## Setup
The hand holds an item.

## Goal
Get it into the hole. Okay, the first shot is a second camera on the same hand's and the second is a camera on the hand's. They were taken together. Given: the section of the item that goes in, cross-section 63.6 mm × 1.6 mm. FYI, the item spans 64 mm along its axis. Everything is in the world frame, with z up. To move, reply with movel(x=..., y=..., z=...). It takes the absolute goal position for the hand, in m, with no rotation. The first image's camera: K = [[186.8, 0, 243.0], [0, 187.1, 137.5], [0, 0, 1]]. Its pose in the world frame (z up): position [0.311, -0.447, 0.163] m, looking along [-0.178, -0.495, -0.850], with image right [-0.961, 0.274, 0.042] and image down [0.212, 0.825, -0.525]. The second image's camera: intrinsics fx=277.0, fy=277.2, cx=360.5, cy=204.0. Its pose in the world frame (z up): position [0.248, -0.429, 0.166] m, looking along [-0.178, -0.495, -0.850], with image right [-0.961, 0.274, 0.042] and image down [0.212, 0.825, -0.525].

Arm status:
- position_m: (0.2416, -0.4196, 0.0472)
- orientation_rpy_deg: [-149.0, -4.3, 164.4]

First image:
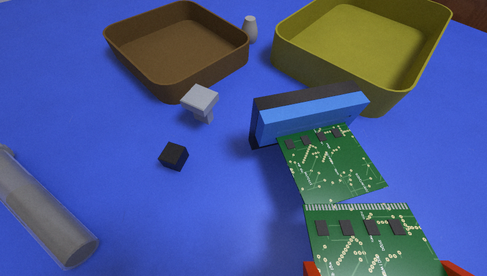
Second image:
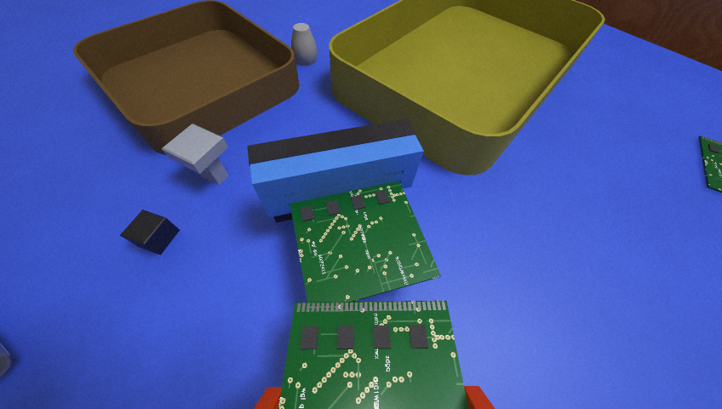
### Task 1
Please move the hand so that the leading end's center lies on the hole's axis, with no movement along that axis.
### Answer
movel(x=0.2358, y=-0.4196, z=0.0470)

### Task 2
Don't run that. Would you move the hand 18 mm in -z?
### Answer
movel(x=0.2416, y=-0.4196, z=0.0292)
